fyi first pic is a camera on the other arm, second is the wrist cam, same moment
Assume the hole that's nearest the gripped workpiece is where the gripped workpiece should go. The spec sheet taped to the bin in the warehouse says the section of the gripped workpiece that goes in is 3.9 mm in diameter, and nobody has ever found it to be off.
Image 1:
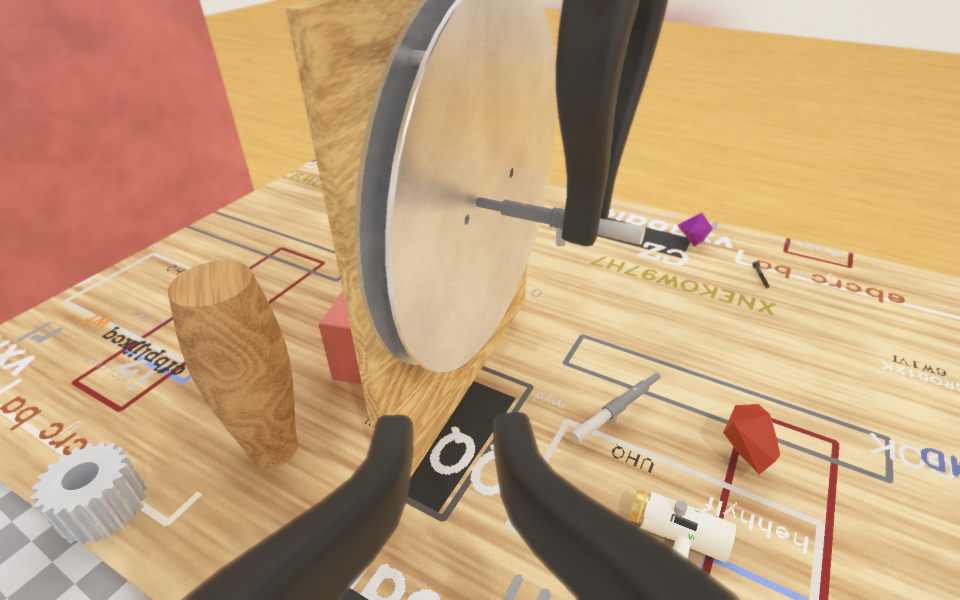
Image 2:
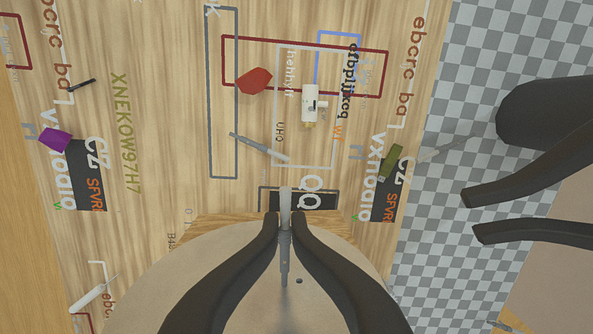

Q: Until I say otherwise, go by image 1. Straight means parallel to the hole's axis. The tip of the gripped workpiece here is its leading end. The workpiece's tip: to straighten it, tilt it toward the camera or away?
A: Toward, by 2°.
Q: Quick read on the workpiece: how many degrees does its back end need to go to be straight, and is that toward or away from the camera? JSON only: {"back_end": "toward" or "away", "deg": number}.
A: {"back_end": "away", "deg": 2}
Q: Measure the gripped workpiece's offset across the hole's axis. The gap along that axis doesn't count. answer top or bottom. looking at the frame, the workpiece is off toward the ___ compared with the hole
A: top
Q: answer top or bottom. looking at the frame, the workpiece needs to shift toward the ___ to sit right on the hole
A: bottom
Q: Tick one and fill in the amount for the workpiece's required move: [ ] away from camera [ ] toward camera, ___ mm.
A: Toward camera, 6.4 mm
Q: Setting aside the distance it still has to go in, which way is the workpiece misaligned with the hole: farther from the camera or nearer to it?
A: Farther
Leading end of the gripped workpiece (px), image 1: x=477, y=201
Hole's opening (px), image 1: x=467, y=219
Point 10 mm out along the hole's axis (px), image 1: x=491, y=225
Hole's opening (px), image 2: x=299, y=280
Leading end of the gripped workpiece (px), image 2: x=284, y=285
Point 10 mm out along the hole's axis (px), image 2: x=299, y=267
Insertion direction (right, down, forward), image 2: [0.00, 0.96, 0.28]
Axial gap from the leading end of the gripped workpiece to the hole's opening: 0.2 mm
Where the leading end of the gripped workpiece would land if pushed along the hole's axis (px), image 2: x=284, y=285
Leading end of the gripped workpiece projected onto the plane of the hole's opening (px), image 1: x=477, y=201
